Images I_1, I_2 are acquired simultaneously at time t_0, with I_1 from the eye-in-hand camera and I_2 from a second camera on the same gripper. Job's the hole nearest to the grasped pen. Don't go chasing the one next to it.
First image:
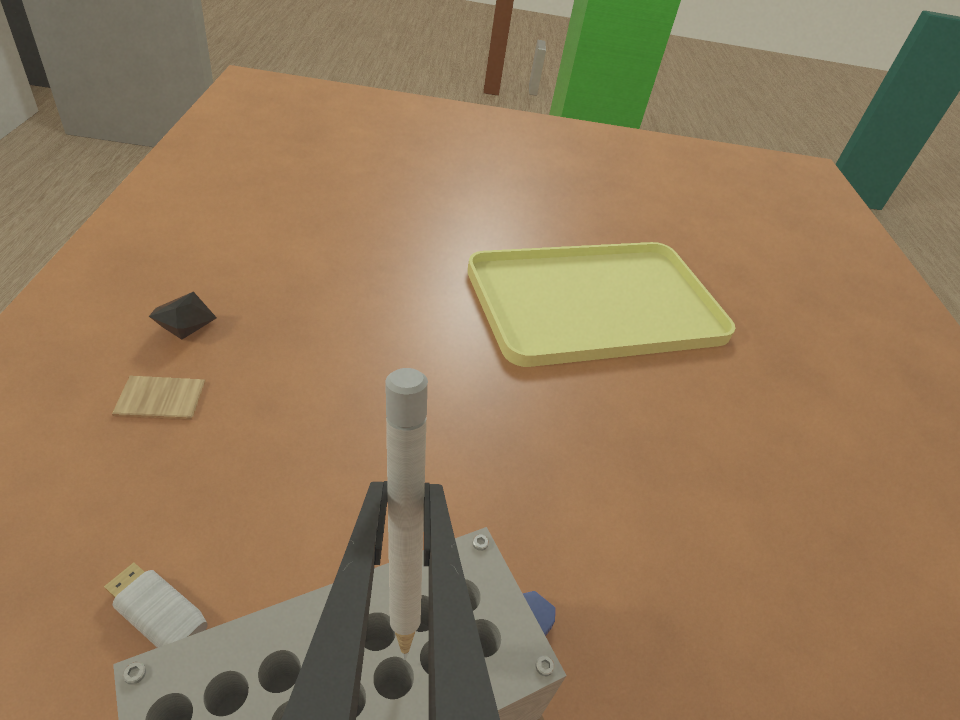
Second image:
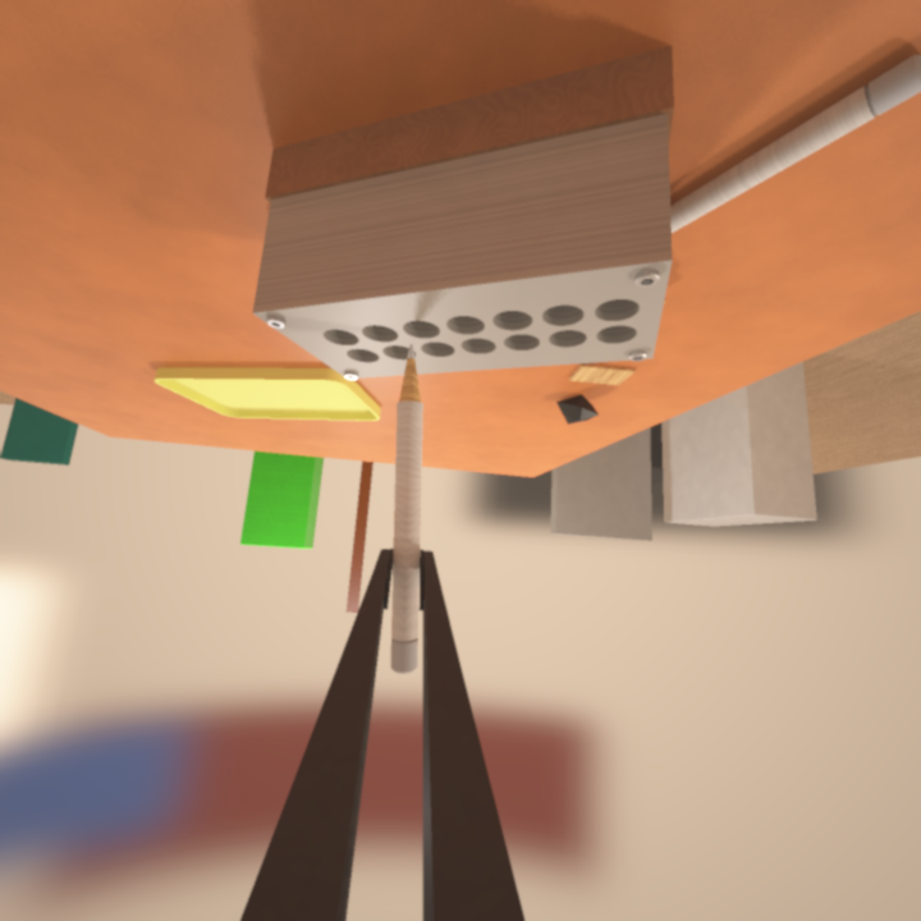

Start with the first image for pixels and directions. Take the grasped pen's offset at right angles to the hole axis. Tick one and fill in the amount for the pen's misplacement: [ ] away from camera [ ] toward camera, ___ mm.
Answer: Away from camera, 4.9 mm

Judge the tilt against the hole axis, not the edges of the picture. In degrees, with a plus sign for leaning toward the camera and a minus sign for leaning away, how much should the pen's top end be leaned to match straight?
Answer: +8.6°

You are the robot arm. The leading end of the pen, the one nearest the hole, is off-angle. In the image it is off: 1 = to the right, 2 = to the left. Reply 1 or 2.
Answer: 1

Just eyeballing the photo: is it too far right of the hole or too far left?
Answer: It's too far right.

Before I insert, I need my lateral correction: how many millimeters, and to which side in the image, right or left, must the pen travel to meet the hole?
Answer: 2.8 mm, left
